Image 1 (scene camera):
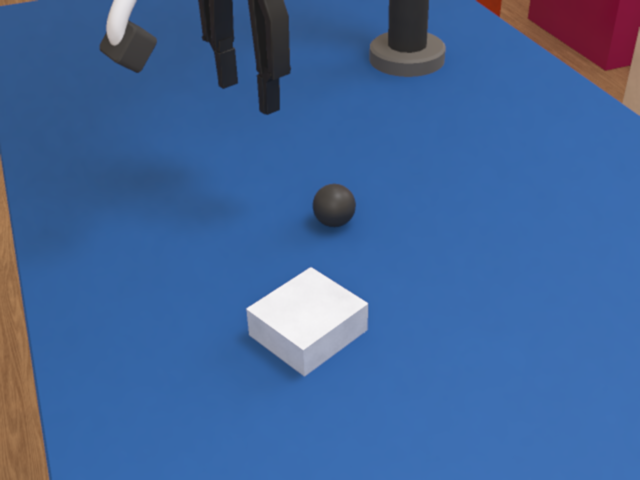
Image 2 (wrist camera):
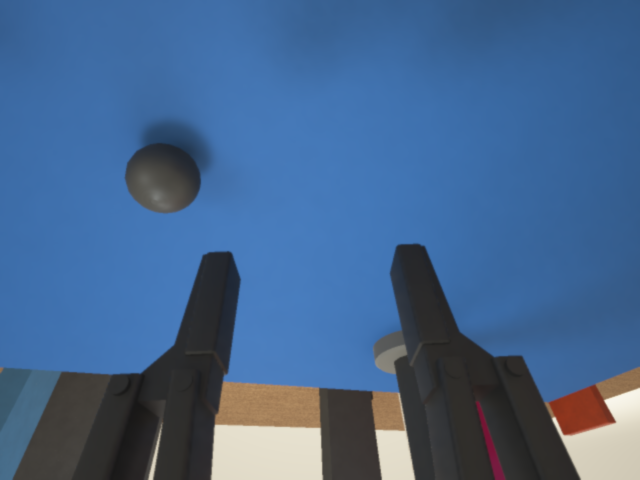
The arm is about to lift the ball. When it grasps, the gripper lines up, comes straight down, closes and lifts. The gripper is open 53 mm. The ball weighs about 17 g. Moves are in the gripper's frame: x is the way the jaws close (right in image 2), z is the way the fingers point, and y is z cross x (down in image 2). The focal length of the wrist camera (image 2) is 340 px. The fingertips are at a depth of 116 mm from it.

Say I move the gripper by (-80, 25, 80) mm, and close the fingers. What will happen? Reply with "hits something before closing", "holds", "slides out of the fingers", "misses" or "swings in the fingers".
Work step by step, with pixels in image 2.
Open fingertips: (115, 182) and (213, 178)
Their height above the table: 23 mm
Way in: clear.
The fingers overlap it by 15 mm from their tips.
Width at the pads: 37 mm
Once gripped, the pads press on it about 10° from head-on.
Weight: about 17 g
Center of mass: (164, 178), 2 mm horizontally from the middle of where it's gripped
The pads can hold that.
Answer: holds
